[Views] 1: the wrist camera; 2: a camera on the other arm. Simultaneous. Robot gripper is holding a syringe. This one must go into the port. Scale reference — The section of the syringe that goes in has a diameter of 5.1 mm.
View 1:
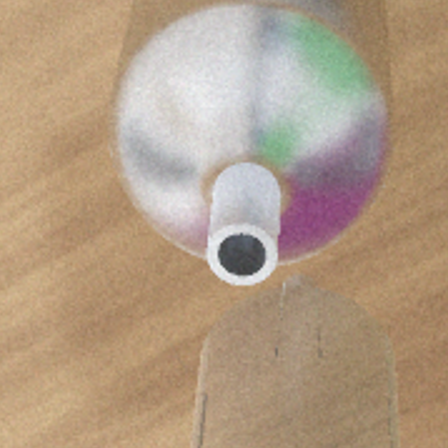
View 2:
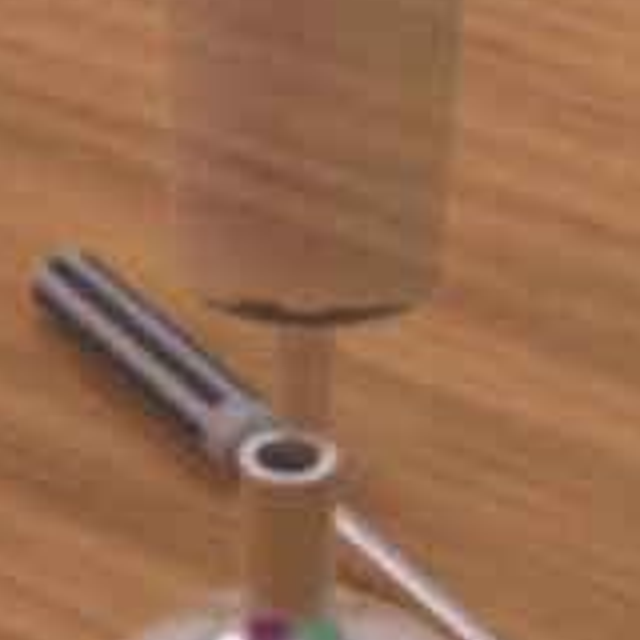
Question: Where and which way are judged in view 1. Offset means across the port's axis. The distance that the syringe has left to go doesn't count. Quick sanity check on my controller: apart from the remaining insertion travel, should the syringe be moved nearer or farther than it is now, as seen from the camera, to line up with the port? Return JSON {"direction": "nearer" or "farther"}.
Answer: {"direction": "nearer"}
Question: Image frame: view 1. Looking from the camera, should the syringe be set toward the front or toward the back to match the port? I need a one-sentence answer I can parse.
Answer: It should be set toward the front.
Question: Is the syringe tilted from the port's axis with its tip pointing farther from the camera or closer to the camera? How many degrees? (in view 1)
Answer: farther, 1°
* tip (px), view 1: [300, 289]
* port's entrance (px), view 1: [242, 255]
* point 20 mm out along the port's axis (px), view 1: [234, 355]
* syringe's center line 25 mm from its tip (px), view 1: [296, 420]
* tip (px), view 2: [302, 447]
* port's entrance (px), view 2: [288, 456]
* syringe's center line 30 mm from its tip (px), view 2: [311, 82]
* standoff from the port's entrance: 5.1 mm
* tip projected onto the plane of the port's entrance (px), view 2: [302, 500]
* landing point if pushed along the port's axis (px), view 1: [300, 265]
